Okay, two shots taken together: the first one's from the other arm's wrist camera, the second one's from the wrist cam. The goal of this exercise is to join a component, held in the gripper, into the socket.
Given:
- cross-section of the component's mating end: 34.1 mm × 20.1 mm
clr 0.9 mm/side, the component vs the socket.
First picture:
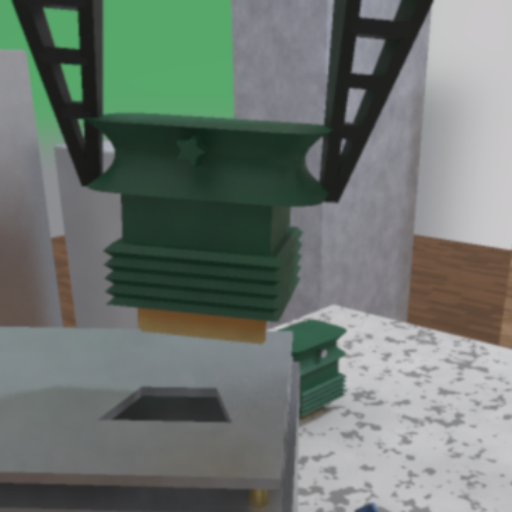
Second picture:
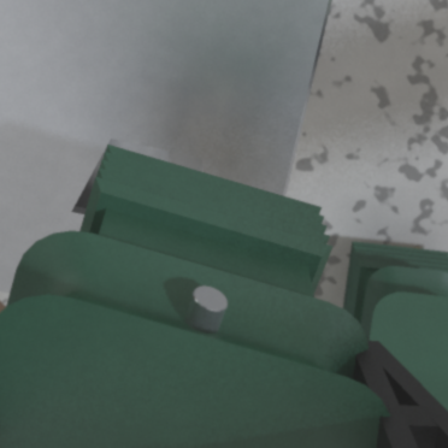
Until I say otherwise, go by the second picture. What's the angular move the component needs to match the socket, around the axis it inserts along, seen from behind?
7 degrees counterclockwise
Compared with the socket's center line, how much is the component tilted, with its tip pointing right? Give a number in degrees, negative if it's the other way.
-3
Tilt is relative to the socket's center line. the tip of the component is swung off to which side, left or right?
left
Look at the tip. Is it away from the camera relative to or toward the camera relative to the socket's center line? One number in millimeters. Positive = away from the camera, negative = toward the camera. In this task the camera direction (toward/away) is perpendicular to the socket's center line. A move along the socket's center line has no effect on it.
-3.7
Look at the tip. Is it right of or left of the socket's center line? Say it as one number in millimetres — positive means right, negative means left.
11.2
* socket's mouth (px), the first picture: (172, 403)
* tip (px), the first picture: (210, 326)
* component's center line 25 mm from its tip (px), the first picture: (211, 235)
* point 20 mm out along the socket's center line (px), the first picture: (167, 337)
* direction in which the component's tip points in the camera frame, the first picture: [-0.05, 0.91, 0.41]
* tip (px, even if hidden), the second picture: (187, 235)
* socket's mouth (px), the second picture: (148, 188)
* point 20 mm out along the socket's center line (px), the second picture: (135, 231)
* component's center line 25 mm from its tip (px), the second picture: (181, 312)
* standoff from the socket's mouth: 22.2 mm
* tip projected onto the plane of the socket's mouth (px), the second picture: (196, 185)
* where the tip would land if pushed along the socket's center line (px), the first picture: (213, 399)
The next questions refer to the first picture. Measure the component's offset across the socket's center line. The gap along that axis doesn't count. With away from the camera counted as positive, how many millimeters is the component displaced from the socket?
1.1 mm
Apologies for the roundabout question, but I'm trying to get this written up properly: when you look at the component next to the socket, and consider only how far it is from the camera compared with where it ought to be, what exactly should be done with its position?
Move it closer to the camera
